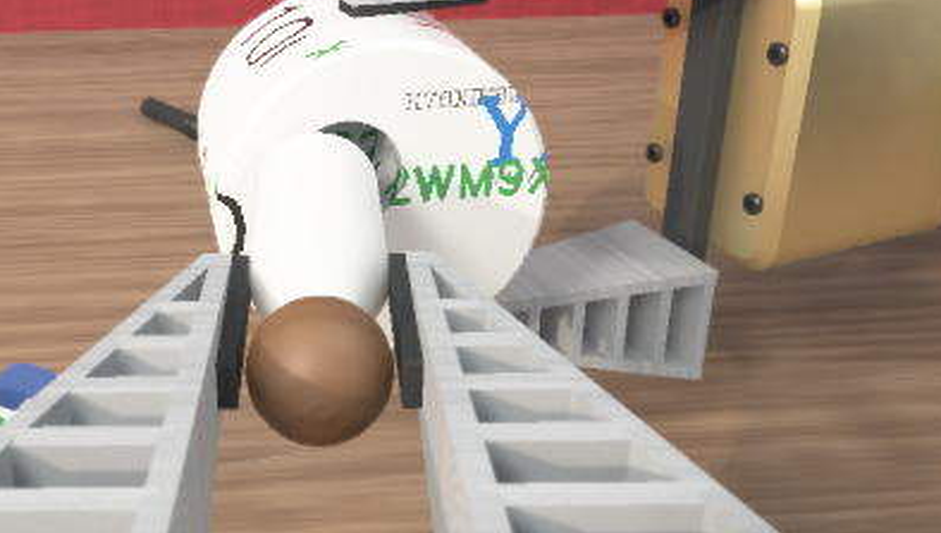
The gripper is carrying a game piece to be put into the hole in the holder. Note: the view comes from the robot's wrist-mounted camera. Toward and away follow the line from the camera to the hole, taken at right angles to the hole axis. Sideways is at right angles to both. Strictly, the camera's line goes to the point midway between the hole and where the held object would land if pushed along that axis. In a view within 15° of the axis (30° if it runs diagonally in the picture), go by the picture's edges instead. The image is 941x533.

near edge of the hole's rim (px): (322, 127)
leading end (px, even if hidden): (318, 187)
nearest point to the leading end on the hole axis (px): (348, 180)
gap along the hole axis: 0.002 m
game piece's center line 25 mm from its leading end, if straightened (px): (347, 251)
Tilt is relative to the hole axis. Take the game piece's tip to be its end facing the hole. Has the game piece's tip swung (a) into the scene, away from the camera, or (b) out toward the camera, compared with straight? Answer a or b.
a
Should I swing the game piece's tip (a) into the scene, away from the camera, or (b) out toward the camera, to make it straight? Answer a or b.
b
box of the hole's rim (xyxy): [287, 121, 402, 230]
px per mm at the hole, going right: 5.7
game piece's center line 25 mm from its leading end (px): (318, 252)
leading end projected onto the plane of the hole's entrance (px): (316, 183)
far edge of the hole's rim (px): (368, 223)
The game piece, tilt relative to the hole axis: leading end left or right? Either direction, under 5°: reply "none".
right
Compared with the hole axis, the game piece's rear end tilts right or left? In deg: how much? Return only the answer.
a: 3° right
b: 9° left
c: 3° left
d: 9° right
b
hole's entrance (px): (346, 176)
